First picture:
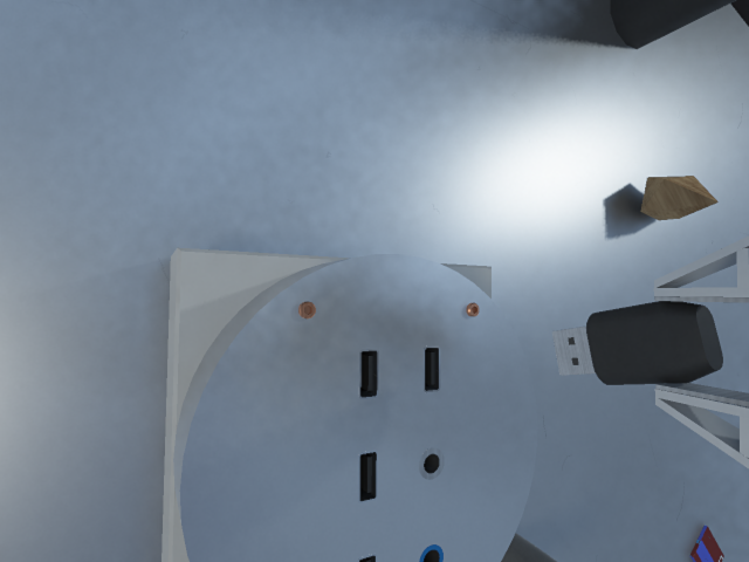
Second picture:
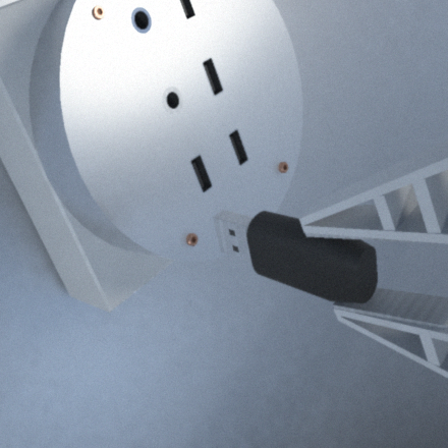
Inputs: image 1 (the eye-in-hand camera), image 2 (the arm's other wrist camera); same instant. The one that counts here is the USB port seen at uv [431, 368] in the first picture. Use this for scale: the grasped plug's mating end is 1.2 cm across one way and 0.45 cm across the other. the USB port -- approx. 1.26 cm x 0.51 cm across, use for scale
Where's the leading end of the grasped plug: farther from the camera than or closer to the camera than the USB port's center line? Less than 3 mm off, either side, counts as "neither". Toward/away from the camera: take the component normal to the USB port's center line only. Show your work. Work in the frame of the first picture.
The first picture: leading end at [560, 352], USB port at [431, 368]
The second picture: leading end at [221, 231], USB port at [201, 173]
Let g be the gap along the axis, d the offset away from the first picture's camera, and s the offset downward in the first picture
s ≈ -10.8 mm
In the first picture it looks 33.2 mm out along the axis: 0.59 g + 0.8 d + 0.05 s = 33.2
In the second picture it looks 4.6 mm out along the axis: 0.73 g - 0.67 d - 0.17 s = 4.6
Solving: g = 25.3 mm, d = 23.5 mm
=> Farther

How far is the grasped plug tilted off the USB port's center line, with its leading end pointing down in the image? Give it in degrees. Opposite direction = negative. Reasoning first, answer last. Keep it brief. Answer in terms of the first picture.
Leading end at [560, 352]
30 mm back along its center line: [677, 340]
If it were straight, that would be at [677, 367]
The difference has a component of 26.9 px up in the image
At about 4.62 px/mm, that's 26.9 / 4.62 = 5.8 mm
Its tail end leans asin(5.8 / 30) = 11° that way, so its leading end points down in the image
=> 11

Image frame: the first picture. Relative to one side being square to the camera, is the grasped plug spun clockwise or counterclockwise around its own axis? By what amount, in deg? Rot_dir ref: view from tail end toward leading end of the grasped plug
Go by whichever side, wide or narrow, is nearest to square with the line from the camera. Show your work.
Across its leading end, its midline runs from [556, 330] to [564, 374]
Square to the camera, that would run from [556, 330] to [564, 374]
So it's rolled about 0°
=> 0°
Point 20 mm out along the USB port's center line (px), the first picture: [477, 379]
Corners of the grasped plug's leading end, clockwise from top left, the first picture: [551, 331], [561, 330], [569, 374], [559, 375]
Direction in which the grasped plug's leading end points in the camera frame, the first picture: [-0.50, 0.22, 0.84]
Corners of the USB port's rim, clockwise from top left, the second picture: [190, 161], [200, 154], [212, 186], [203, 193]
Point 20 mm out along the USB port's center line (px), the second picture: [251, 170]
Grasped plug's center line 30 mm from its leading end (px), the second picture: [335, 265]
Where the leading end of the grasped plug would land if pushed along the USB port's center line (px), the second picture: [159, 225]
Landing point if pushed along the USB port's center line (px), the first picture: [495, 344]

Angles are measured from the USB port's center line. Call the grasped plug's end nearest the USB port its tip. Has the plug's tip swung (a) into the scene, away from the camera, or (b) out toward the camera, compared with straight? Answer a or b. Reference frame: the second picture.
b
